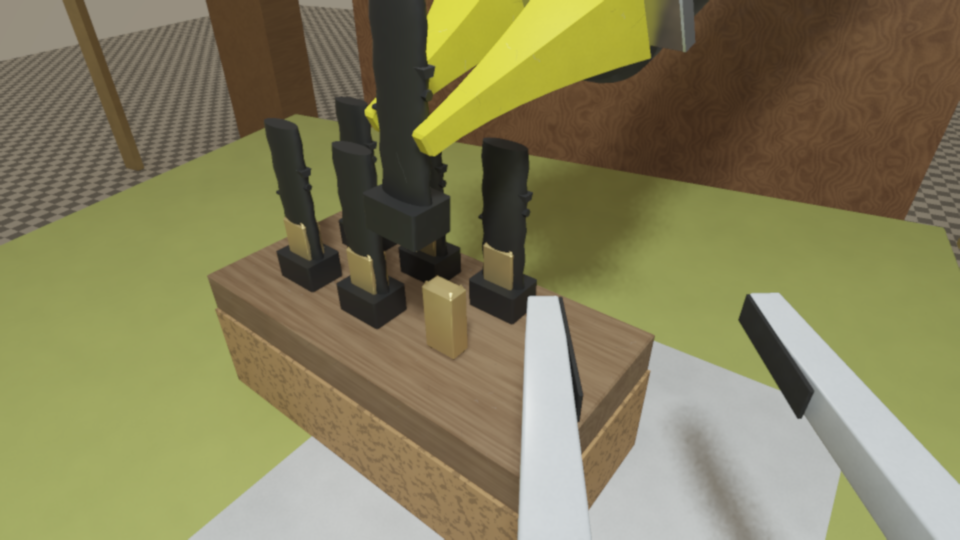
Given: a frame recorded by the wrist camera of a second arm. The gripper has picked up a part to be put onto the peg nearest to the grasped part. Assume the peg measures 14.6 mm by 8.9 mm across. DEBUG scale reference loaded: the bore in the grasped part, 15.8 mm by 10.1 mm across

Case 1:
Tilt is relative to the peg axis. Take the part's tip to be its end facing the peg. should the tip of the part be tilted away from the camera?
no
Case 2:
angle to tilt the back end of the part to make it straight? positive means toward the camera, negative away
-2°
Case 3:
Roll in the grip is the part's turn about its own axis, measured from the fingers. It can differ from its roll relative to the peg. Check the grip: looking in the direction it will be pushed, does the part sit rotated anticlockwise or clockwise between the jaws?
It sits rotated anticlockwise between the jaws.
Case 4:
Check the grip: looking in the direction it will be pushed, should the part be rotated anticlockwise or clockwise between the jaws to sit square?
It should be rotated clockwise between the jaws.
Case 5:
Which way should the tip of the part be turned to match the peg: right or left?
Right
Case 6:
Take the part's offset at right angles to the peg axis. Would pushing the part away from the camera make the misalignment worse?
Yes
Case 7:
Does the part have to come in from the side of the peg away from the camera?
Yes
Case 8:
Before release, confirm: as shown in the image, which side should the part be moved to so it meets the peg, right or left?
Right
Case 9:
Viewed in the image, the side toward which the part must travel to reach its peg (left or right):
Right
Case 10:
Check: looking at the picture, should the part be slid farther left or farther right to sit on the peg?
Farther right
